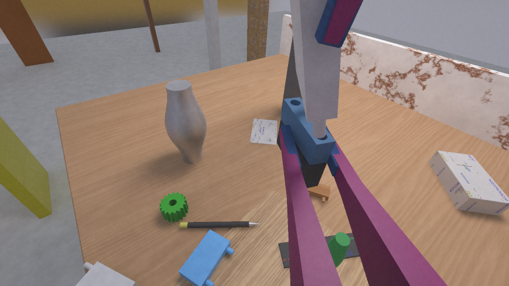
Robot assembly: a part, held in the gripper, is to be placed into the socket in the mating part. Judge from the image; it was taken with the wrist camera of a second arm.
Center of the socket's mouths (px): (307, 117)
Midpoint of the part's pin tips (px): (313, 114)
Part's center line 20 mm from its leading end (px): (312, 78)
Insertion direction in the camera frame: [-0.05, 0.73, 0.68]
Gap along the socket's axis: 5.9 mm
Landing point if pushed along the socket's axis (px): (311, 124)

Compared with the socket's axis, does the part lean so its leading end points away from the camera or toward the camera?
Away

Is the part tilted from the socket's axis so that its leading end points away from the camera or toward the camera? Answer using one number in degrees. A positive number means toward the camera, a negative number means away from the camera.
-5

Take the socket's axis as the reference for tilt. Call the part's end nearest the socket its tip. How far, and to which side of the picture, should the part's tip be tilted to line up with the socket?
14° to the left

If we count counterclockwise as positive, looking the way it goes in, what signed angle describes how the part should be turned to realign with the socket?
19°

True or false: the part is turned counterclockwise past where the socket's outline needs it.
False

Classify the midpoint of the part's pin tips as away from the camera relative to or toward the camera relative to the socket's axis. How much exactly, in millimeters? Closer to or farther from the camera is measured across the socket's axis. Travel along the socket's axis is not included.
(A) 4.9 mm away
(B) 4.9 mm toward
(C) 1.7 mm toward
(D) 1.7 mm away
B

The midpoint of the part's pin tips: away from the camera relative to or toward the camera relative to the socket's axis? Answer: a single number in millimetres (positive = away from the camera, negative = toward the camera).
-4.9
